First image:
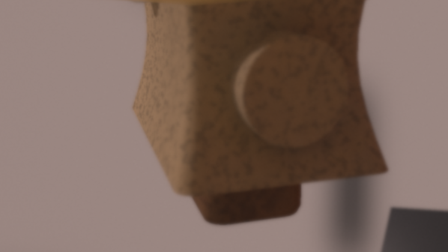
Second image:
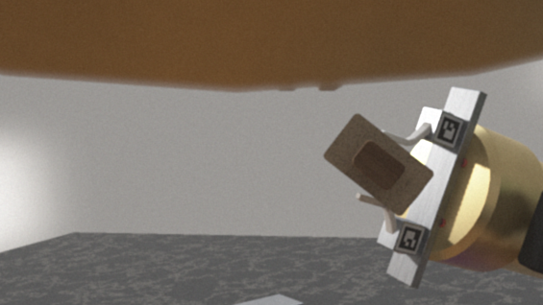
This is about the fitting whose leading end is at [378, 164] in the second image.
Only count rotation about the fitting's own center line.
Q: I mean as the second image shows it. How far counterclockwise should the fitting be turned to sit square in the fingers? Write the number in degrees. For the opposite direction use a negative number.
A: 19
